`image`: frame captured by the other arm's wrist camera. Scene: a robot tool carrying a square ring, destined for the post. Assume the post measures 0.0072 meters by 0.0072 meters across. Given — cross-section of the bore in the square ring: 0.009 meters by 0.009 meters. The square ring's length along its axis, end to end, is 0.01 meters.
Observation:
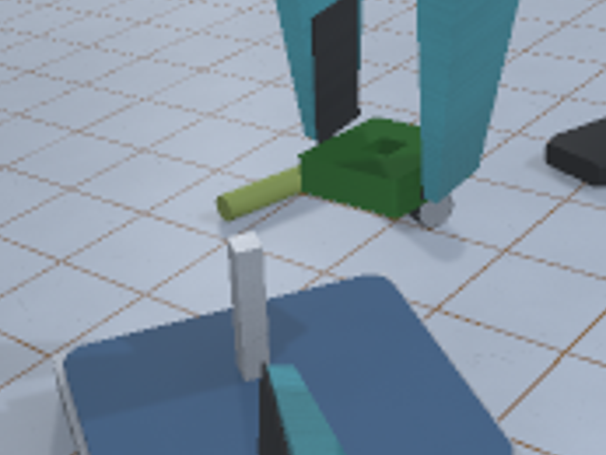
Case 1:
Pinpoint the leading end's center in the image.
[386, 183]
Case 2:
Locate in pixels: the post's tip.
[244, 242]
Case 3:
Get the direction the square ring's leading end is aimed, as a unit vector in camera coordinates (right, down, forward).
[0.13, 0.90, 0.41]
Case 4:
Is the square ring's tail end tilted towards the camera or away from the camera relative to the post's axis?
Away
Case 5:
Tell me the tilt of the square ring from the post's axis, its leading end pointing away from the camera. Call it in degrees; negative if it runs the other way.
-10
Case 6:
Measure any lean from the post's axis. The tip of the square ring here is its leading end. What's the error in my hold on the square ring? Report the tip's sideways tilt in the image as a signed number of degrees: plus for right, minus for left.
4°
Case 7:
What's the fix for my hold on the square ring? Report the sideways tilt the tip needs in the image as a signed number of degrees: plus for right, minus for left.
-4°
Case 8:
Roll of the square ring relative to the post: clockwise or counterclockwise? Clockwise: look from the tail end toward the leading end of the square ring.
Counterclockwise
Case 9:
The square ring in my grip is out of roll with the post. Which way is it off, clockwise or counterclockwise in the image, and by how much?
Counterclockwise, by 27°.
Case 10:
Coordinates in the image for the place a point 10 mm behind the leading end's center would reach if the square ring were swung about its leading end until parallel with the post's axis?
[387, 150]
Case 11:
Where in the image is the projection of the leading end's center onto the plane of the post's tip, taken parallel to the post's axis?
[386, 204]
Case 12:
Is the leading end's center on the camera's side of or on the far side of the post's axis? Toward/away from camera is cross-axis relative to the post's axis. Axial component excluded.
Far side
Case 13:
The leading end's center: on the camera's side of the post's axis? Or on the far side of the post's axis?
Far side
